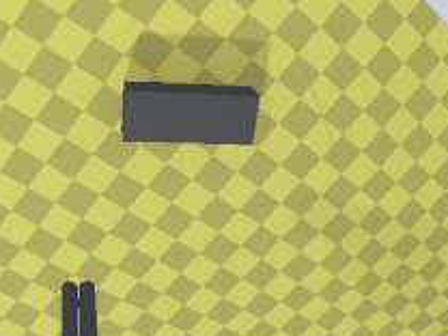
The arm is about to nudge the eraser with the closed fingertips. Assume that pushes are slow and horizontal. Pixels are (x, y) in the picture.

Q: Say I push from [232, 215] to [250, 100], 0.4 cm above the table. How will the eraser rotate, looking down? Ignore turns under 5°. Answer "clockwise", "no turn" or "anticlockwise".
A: anticlockwise
